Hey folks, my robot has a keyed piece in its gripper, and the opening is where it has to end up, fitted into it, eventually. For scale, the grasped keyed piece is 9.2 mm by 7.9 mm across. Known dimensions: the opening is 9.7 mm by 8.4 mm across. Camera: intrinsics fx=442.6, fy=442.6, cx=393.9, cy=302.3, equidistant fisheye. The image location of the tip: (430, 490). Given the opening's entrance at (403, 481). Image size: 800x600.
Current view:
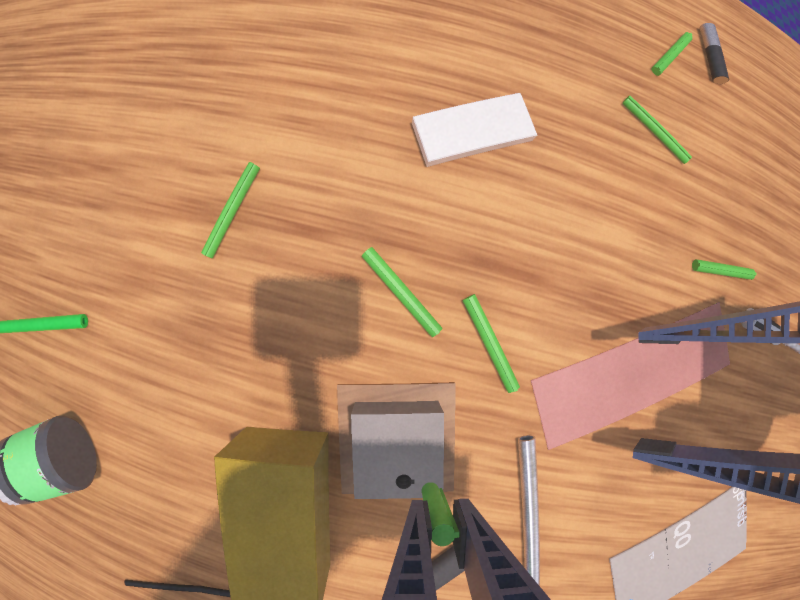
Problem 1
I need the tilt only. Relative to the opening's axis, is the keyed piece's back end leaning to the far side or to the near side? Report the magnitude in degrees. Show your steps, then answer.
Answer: Tip at (430, 490)
50 mm back along its center line: (440, 526)
If it were straight, that would be at (443, 548)
The difference has a component of 21.4 px to the near side
At about 2.38 px/mm, that's 21.4 / 2.38 = 9.0 mm
Its back end leans asin(9.0 / 50) = 10° that way, so its tip points to the far side
Answer: near side, 10°

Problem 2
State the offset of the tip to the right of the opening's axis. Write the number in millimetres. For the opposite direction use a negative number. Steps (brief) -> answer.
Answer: Tip at (430, 490), opening at (403, 481)
Gap along the axis ≈ 31.5 mm
Pushed straight in, it lands at (424, 465)
Its miss has a component of 23.1 px right
Scale that way ≈ 1.94 px/mm
Offset = 23.1 / 1.94 = 11.9 mm
Answer: 11.9

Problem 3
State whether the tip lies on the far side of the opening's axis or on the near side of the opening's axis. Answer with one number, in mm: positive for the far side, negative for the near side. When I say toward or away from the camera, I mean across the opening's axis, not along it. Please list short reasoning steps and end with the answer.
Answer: Tip at (430, 490), opening at (403, 481)
Gap along the axis ≈ 31.5 mm
Pushed straight in, it lands at (424, 465)
Its miss has a component of 13.2 px to the near side
Scale that way ≈ 1.74 px/mm
Offset = 13.2 / 1.74 = 7.6 mm
Answer: -7.6
